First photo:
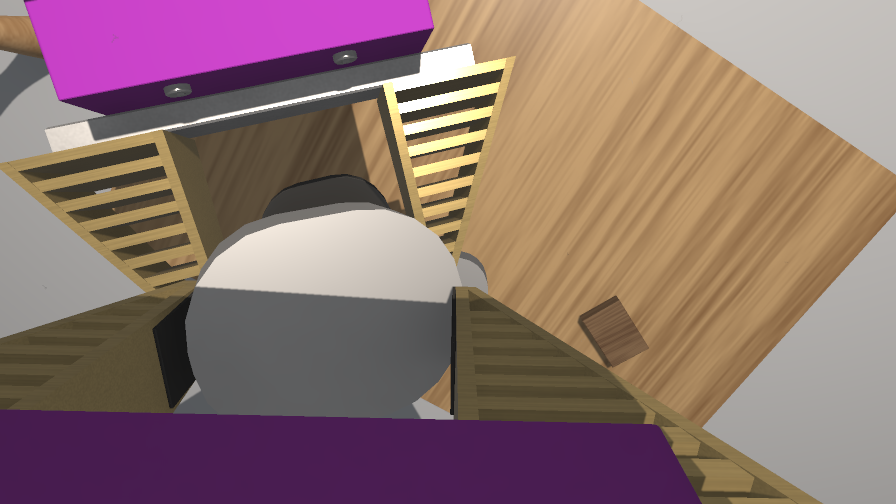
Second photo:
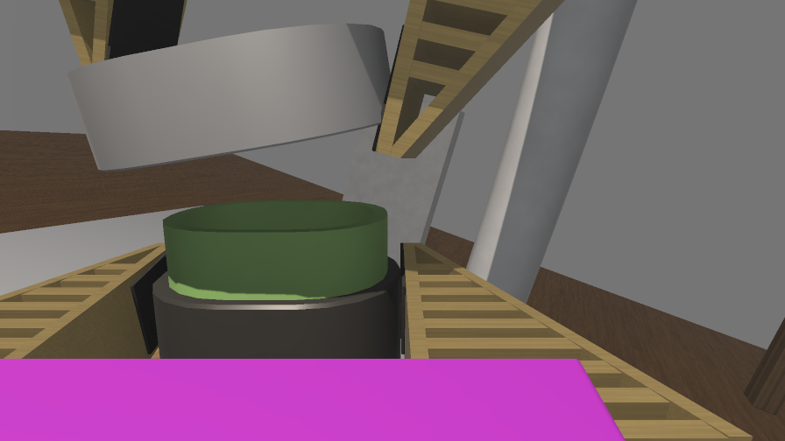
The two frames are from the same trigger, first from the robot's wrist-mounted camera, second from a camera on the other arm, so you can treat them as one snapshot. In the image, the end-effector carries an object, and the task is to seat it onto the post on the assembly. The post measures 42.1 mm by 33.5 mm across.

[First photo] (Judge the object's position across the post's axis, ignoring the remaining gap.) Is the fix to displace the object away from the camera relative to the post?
Yes
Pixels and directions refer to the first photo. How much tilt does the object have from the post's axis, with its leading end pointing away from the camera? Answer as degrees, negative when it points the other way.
6
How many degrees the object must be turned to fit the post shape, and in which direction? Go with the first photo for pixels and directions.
5° counterclockwise
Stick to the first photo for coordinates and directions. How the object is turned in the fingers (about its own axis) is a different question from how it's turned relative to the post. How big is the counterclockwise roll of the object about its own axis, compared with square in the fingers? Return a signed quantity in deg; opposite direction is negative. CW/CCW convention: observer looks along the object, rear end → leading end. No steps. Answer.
9
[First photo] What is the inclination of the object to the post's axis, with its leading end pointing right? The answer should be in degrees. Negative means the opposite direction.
-8
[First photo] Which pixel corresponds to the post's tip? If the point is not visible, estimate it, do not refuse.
(335, 320)
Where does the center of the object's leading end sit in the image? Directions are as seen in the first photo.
(327, 304)
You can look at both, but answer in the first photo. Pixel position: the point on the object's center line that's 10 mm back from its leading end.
(335, 320)
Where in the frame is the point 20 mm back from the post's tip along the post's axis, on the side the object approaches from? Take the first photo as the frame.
(338, 363)
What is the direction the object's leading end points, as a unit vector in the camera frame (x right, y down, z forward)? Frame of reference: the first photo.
[-0.37, -0.18, 0.91]
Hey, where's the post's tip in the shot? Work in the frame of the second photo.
(281, 213)
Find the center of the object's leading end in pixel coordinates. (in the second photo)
(258, 141)
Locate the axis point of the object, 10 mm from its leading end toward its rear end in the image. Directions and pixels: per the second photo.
(243, 80)
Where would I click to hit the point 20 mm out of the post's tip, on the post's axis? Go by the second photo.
(276, 109)
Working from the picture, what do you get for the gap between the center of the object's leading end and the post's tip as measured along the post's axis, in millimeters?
14.3
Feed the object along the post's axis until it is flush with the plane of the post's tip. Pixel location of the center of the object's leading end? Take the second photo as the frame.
(263, 223)
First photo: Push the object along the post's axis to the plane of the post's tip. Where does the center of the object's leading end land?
(326, 279)
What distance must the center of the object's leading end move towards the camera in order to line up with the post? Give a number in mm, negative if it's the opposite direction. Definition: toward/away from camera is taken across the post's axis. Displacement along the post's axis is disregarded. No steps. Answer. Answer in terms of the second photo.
-9.8
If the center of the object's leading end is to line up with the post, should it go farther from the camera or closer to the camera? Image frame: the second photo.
Farther
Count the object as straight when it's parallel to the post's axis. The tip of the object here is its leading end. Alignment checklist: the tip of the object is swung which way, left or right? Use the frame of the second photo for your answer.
right
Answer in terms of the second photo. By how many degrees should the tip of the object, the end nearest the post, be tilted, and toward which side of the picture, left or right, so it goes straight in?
10° to the left
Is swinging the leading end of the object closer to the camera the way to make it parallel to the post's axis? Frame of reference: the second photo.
Yes
